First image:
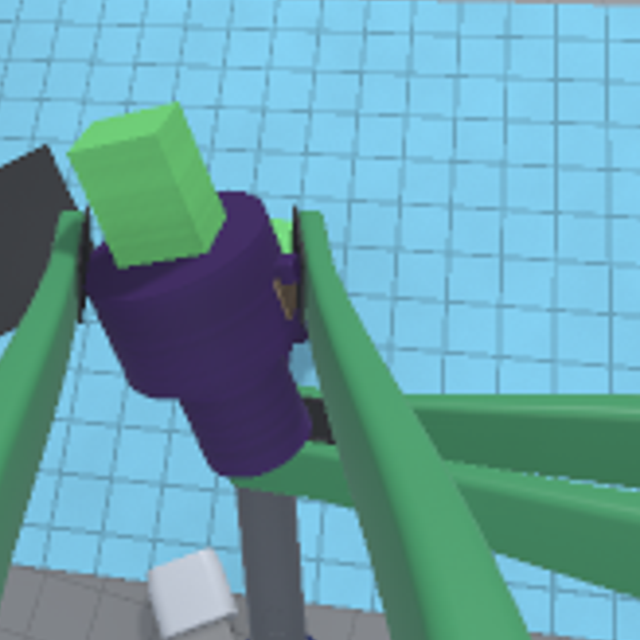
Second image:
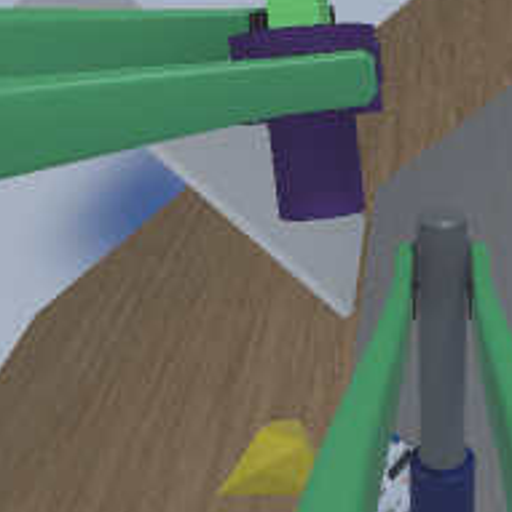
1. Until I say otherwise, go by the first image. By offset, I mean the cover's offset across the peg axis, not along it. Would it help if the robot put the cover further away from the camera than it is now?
Yes

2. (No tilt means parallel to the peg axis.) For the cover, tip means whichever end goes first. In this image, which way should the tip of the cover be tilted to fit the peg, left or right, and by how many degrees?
Left, 15.5 degrees

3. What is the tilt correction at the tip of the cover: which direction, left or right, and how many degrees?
Left, 15.5°
